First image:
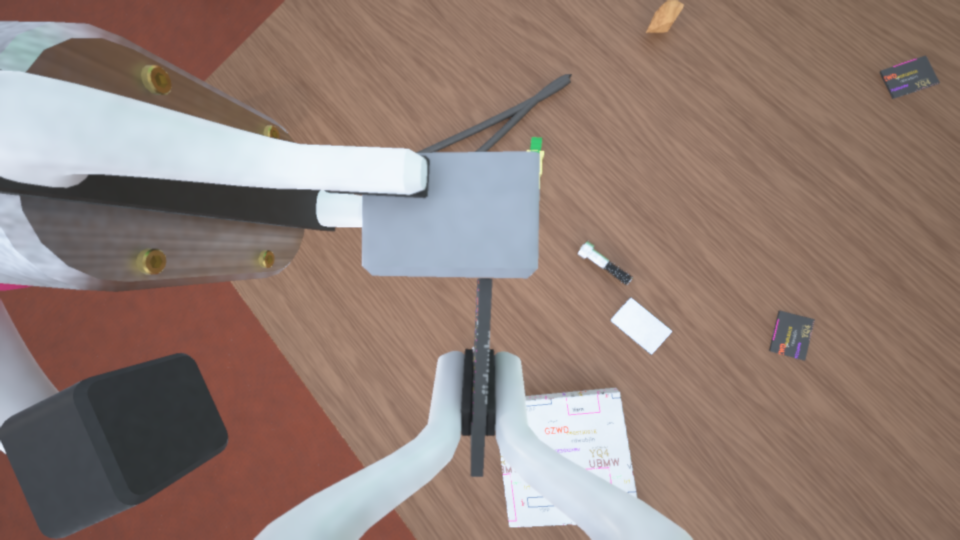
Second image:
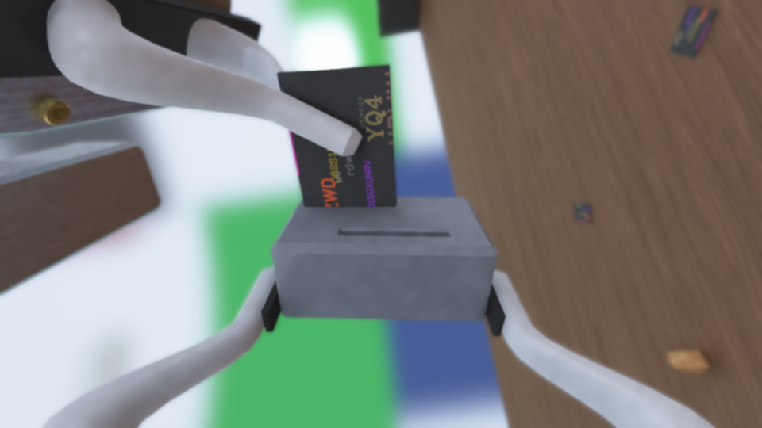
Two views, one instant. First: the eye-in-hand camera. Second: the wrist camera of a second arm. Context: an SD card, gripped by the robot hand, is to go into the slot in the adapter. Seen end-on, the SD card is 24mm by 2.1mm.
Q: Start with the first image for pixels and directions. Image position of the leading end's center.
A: (483, 278)
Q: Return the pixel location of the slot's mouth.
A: (435, 270)
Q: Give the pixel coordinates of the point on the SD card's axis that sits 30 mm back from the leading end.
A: (476, 435)
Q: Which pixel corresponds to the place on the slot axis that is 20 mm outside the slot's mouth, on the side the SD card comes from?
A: (434, 358)
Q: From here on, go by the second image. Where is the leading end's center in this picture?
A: (349, 205)
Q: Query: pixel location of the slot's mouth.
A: (395, 232)
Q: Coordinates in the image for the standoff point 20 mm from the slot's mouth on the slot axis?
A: (398, 142)
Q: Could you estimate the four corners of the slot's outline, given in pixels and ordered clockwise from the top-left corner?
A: (341, 228), (449, 230), (451, 235), (340, 234)
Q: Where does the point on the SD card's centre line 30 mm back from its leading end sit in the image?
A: (333, 78)
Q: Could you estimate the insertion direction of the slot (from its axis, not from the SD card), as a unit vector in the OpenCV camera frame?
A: [-0.01, 0.90, 0.44]
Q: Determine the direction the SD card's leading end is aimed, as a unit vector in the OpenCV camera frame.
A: [0.07, 0.88, 0.46]
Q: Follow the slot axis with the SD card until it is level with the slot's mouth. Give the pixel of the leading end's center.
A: (350, 208)
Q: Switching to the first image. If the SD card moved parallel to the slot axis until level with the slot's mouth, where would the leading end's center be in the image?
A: (483, 273)
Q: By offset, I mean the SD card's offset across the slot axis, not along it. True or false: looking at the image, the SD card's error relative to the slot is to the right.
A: True
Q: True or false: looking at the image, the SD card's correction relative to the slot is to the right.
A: False
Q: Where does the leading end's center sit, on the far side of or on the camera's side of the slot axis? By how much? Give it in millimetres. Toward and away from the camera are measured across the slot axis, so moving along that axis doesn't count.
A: Camera's side, 13.2 mm
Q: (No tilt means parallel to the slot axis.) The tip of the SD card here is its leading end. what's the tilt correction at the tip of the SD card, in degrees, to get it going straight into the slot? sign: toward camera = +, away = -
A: +4°
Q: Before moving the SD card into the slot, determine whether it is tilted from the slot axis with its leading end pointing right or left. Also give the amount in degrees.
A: Right, 2°
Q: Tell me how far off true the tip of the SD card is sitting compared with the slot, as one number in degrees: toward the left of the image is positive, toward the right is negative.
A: -2°
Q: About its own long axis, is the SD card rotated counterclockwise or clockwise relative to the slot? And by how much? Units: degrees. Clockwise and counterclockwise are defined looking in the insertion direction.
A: Clockwise, 7°
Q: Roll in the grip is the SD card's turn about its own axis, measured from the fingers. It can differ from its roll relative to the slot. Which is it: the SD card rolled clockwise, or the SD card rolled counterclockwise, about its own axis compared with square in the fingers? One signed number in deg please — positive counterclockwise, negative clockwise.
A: -2
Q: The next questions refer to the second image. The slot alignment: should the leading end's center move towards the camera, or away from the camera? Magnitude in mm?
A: Towards, 12.5 mm
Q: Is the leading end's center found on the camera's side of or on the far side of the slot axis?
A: Far side
